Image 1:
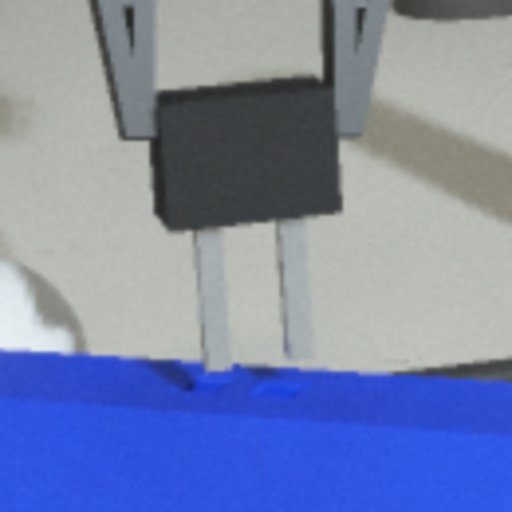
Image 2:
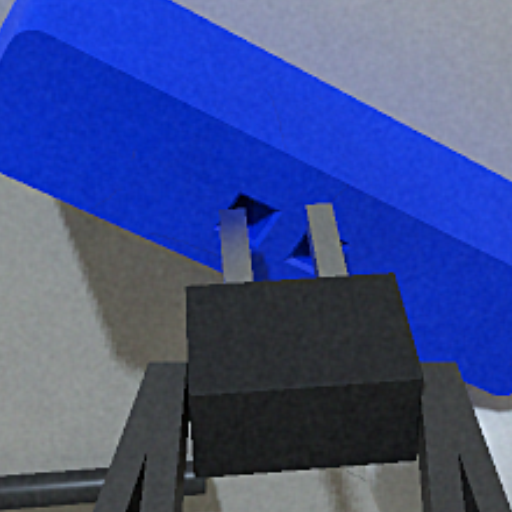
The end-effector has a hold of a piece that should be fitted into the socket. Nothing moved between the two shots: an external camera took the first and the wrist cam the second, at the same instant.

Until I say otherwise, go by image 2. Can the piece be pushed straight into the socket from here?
No. Swing the piece's back end 2 degrees towards the camera, pivoting on its leading end. Twist it 32 degrees clockwise, as seen from its back end. Move the piece 0.8 mm right and 7.3 mm away from the camera. Then slide it straight in.
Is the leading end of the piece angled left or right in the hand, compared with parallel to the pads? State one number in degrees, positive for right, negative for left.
-6
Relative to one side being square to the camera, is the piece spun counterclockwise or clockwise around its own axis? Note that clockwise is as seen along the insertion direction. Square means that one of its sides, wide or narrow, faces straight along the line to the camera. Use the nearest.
clockwise
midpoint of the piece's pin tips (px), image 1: (258, 362)
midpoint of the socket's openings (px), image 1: (241, 386)
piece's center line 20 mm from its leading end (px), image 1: (248, 226)
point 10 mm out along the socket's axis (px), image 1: (238, 320)
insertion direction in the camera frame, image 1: [0.04, 0.99, 0.12]
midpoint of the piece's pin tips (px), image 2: (275, 217)
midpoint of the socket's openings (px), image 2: (283, 236)
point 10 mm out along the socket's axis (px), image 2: (288, 277)
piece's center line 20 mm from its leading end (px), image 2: (289, 310)
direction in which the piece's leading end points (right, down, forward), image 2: [-0.11, -0.52, 0.85]
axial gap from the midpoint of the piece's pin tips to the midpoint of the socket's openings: 5.7 mm
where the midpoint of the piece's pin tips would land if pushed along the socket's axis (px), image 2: (273, 195)
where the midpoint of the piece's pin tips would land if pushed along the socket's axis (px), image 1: (260, 400)
